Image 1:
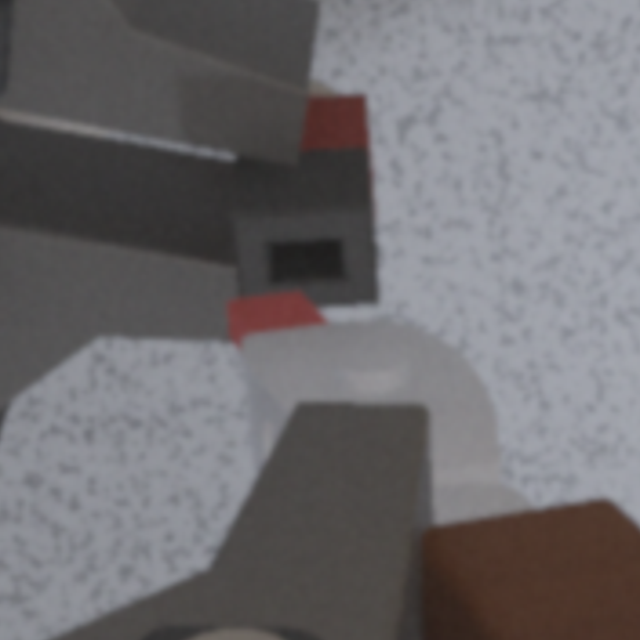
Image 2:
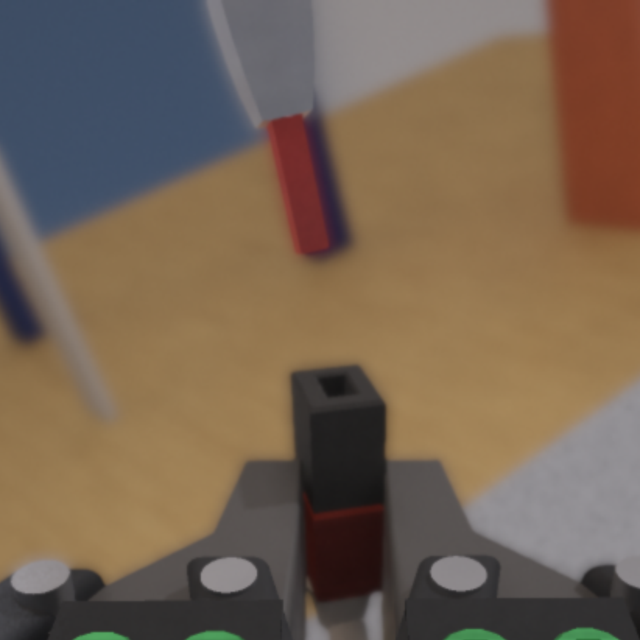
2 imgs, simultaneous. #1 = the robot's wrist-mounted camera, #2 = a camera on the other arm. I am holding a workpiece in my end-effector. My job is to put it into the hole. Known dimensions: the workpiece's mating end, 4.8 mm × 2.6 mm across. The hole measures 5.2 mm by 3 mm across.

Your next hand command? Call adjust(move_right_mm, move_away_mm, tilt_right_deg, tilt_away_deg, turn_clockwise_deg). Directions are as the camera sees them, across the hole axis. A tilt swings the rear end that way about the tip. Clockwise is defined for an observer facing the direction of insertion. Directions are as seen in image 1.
adjust(2.6, 2.2, -15, 10, -2)

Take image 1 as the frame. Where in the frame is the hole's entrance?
[305, 261]

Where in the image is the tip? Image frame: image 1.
[264, 314]

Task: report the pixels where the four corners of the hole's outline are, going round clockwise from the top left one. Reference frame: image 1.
[266, 244], [340, 239], [344, 279], [270, 283]

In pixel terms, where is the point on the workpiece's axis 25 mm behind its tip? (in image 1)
[371, 436]

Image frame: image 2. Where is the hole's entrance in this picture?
[336, 384]

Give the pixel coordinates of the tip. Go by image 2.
[312, 252]

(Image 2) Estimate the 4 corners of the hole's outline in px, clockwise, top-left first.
[316, 375], [344, 372], [357, 393], [327, 396]

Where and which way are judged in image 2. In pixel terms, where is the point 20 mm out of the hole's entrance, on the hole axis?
[332, 170]

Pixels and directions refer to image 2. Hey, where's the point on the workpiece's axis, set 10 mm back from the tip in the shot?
[285, 129]

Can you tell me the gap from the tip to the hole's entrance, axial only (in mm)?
13.8

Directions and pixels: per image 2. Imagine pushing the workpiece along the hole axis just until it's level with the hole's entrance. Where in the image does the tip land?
[317, 396]

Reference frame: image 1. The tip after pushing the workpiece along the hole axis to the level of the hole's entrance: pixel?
[269, 230]

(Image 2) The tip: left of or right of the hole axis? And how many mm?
2.0 mm left

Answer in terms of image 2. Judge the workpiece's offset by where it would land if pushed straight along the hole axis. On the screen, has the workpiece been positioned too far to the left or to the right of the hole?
It has been positioned too far to the left.
